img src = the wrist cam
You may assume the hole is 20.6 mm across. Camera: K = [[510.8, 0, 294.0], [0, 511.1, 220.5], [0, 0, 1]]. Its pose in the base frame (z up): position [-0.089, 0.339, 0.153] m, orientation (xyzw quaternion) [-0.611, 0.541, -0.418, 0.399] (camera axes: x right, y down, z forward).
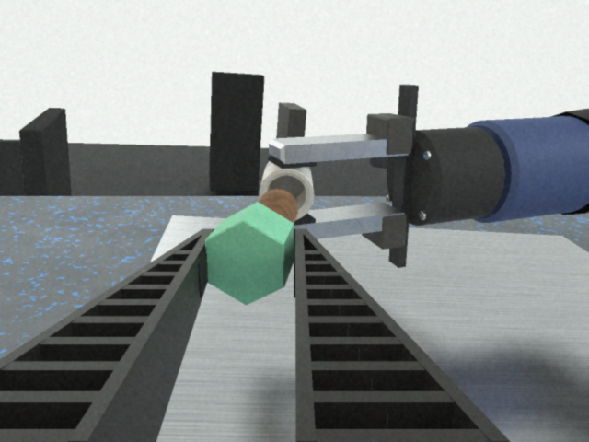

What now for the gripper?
Tilt the grasped part's rear end 8 degrees right, pivoting on its tip. Move the grasped part 3.6 mm right and 0.6 mm down in the image. Then slide it straight in.
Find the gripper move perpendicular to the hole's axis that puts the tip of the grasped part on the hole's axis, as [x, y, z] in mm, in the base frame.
[0.2, -3.7, -0.3]
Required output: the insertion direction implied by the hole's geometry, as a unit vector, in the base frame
[1.00, 0.06, -0.03]
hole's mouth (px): (286, 195)
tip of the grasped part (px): (277, 208)
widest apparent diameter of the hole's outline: 40 px
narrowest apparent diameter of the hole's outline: 38 px
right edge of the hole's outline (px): (306, 195)
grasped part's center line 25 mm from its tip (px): (267, 225)
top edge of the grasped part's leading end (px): (277, 188)
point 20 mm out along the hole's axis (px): (285, 206)
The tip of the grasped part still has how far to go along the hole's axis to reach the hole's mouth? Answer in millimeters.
Unclear from nearly end-on: about 21 to 48 mm. A look from the side would settle it.
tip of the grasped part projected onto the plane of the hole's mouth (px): (279, 194)
